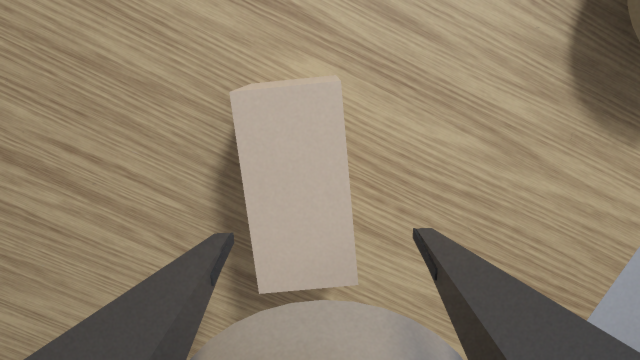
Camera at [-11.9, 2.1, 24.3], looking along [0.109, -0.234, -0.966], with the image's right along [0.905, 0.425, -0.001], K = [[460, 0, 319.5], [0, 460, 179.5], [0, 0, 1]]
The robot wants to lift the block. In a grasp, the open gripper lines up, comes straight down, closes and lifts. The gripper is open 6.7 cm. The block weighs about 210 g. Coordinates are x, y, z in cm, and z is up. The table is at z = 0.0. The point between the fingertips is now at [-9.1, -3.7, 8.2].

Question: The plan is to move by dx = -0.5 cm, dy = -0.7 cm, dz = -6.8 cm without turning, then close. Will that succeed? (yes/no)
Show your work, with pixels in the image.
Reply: Open fingertips: [244, 195] and [373, 192]
Their height above the table: 1.4 cm
Way in: clear.
The fingers overlap it by 4.4 cm from their tips.
Width at the pads: 4.4 cm
Once gripped, the pads press on it about 5° from head-on.
Weight: about 210 g
Center of mass: [300, 176], 1.4 cm horizontally from the middle of where it's gripped
The pads can hold that.
Answer: yes

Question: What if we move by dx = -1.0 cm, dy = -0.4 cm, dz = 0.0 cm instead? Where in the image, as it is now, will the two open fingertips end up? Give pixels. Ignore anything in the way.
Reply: [204, 235] and [382, 231]

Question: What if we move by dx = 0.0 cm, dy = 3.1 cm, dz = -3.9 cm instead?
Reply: [276, 144] and [428, 140]

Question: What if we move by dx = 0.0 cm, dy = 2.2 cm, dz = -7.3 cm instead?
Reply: [275, 148] and [404, 145]

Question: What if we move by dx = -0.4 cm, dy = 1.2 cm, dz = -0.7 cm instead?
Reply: [238, 199] and [413, 195]
